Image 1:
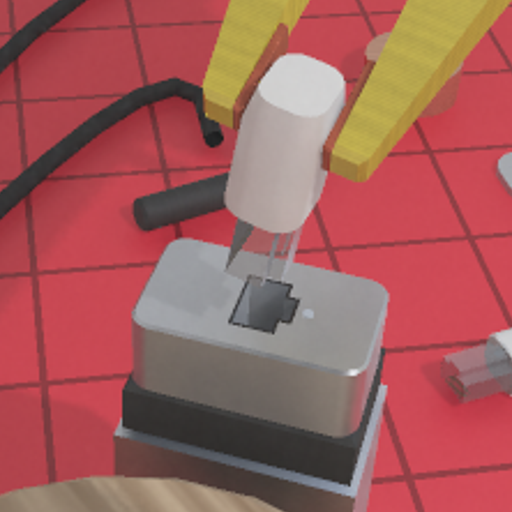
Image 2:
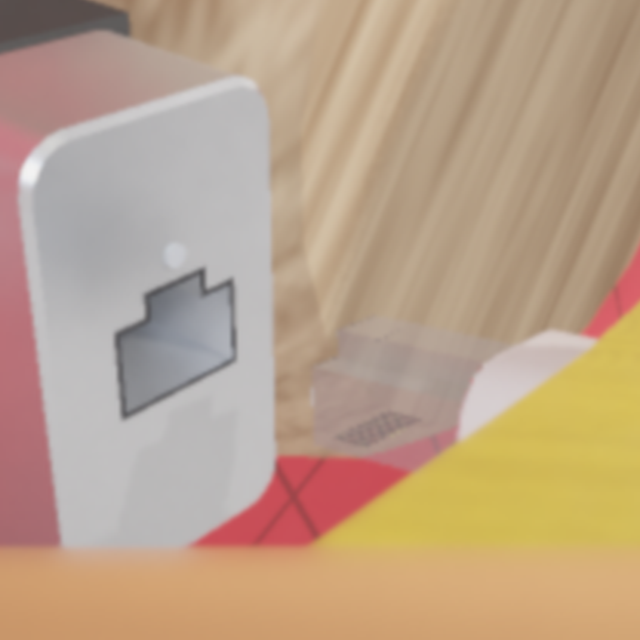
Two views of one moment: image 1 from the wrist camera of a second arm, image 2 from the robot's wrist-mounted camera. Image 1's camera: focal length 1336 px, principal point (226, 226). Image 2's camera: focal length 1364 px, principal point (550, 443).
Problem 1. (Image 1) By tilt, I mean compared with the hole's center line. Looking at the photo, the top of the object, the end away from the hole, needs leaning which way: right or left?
left

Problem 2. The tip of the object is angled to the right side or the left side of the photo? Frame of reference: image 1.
It is angled to the left side.

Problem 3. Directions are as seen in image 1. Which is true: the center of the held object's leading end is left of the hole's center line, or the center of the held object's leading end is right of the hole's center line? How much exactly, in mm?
1.3 mm left

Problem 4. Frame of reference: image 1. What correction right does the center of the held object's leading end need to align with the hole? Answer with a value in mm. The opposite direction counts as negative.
1.3

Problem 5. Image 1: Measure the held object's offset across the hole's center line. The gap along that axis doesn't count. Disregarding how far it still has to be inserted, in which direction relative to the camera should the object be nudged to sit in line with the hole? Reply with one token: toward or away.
away

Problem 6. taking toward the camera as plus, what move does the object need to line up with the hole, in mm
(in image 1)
-5.1 mm

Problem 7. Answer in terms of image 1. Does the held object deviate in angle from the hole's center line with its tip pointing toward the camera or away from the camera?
away

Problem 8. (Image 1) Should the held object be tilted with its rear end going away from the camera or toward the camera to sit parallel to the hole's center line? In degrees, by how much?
5° away

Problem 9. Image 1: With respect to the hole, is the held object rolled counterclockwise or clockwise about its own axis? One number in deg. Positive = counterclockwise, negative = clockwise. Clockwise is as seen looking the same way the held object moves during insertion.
-8

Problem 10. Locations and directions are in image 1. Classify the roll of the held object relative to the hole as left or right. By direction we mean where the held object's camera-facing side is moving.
left
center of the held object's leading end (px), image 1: (256, 259)
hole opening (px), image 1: (261, 303)
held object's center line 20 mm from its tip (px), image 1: (278, 173)
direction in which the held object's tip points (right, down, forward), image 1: [-0.16, 0.69, 0.70]
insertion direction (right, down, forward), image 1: [-0.04, 0.77, 0.64]
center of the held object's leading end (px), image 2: (355, 385)
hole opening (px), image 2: (178, 347)
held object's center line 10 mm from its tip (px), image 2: (457, 410)
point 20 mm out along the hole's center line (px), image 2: (364, 433)
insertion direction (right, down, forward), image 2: [-0.84, -0.36, 0.41]
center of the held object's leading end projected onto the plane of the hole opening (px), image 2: (223, 326)
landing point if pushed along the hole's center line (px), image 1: (252, 323)
